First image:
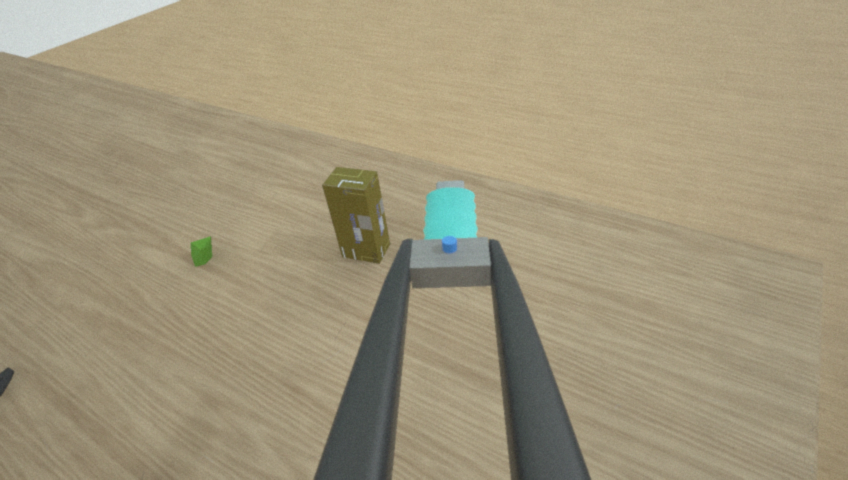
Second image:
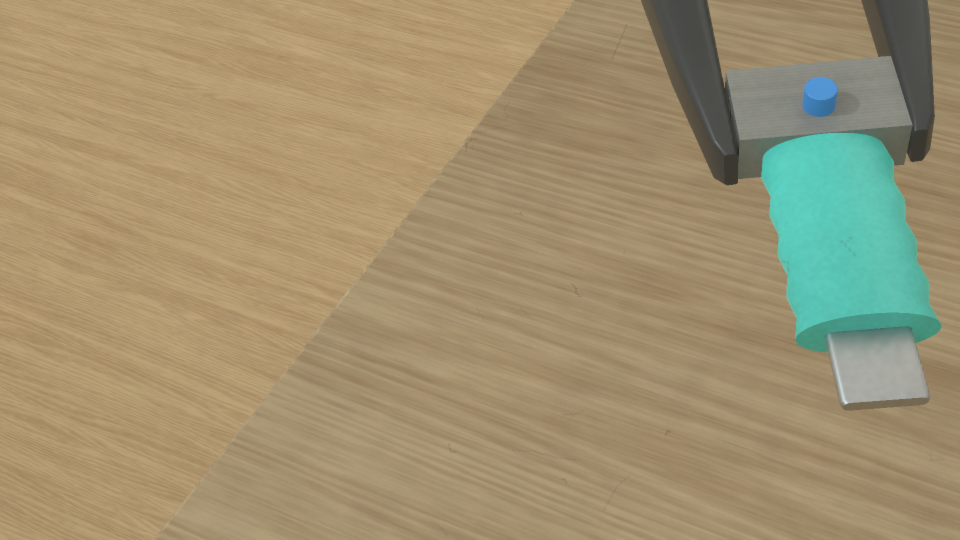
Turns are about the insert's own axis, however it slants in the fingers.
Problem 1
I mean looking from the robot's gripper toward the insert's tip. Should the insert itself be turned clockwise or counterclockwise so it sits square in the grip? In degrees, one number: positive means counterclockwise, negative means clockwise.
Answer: -3
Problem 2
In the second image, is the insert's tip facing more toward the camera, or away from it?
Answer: toward
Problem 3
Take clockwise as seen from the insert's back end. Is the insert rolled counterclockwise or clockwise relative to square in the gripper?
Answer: counterclockwise
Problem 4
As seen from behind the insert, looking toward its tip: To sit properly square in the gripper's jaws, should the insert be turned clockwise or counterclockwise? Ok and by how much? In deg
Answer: 3° clockwise
